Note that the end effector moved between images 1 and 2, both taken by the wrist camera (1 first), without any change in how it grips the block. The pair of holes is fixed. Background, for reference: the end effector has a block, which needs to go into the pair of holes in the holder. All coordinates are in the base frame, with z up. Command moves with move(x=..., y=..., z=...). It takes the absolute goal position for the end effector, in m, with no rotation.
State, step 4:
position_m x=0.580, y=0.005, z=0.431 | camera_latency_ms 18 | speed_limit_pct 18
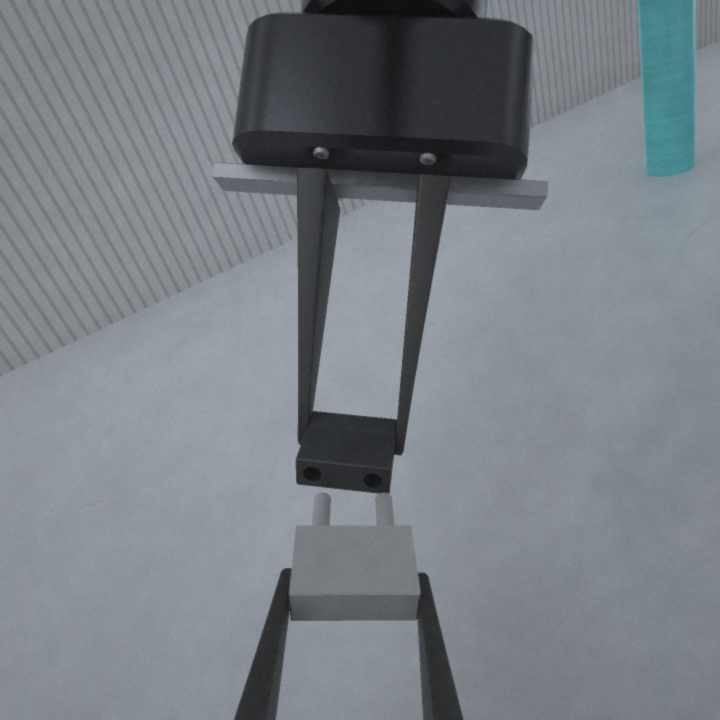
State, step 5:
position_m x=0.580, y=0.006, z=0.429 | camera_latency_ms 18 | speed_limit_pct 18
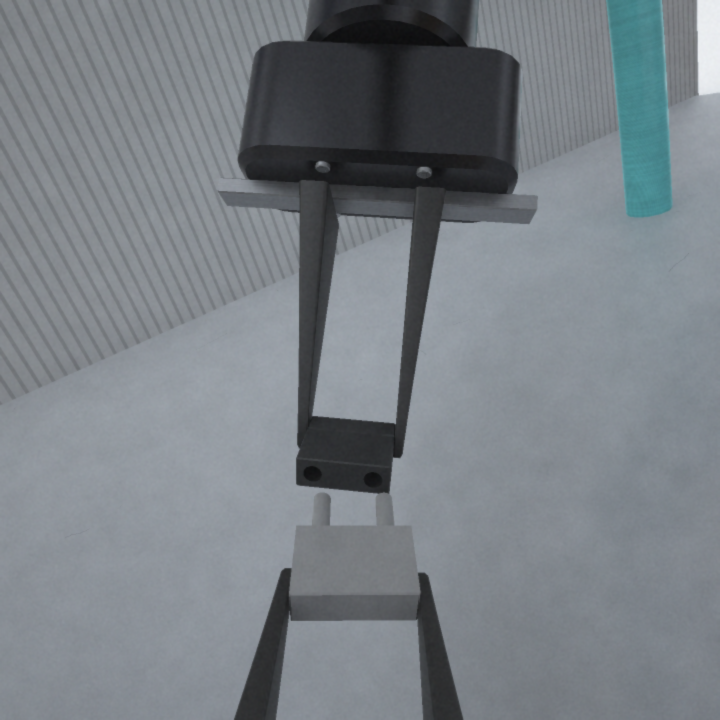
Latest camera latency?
18 ms
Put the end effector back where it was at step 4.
move(x=0.580, y=0.005, z=0.431)
